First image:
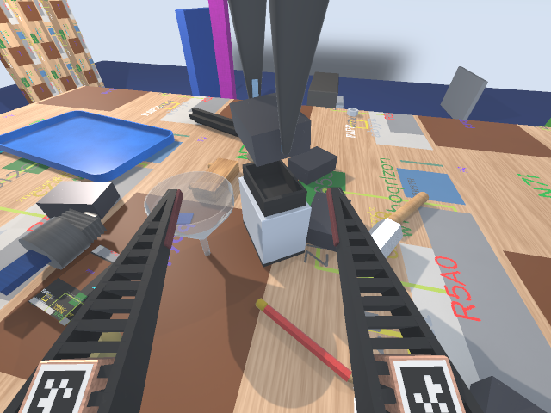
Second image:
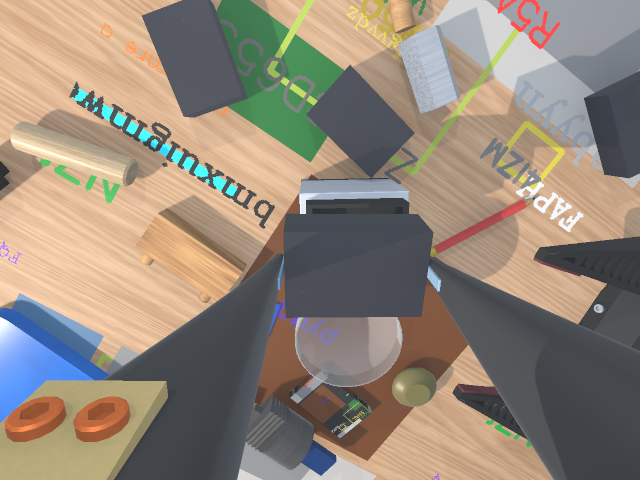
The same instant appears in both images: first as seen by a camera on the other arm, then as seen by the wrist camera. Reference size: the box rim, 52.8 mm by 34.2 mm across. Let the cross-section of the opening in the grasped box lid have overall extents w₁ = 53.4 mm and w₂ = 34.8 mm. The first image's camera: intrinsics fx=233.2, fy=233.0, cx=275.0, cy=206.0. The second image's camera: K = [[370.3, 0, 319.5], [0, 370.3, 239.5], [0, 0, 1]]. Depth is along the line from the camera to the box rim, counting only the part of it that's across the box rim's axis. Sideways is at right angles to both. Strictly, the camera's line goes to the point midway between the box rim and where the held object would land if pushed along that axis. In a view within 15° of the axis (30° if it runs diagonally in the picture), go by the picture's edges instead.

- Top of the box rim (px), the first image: (272, 177)
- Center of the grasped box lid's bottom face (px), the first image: (269, 140)
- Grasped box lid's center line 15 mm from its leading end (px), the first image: (267, 120)
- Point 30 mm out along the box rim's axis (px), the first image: (272, 142)
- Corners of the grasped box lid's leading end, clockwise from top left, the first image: (235, 130), (278, 119), (310, 151), (256, 167)
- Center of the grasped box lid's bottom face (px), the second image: (350, 253)
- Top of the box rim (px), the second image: (357, 236)
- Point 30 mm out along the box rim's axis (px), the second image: (365, 254)
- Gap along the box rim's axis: 29 mm
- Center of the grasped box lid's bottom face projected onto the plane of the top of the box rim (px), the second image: (344, 236)
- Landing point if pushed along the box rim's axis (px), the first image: (269, 172)
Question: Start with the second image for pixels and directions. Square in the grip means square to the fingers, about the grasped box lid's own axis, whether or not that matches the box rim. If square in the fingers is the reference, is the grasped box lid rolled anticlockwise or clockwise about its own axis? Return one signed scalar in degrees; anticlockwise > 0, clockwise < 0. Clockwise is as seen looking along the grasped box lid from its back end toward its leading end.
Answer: 0
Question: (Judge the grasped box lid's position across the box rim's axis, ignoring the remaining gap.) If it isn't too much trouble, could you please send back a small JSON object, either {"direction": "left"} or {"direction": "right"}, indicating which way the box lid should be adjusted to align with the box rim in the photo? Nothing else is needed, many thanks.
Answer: {"direction": "right"}
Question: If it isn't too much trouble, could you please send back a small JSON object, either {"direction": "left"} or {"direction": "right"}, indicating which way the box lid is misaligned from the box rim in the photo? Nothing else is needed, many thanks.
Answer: {"direction": "left"}
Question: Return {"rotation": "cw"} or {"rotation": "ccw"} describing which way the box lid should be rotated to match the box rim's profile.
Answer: {"rotation": "ccw"}
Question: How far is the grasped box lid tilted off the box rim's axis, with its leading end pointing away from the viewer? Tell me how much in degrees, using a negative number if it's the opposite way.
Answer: -6
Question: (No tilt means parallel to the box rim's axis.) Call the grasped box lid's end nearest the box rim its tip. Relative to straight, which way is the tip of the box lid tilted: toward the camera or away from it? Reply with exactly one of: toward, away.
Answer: toward
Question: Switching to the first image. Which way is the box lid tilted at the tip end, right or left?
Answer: Right
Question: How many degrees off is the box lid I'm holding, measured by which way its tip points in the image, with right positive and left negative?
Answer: 6°
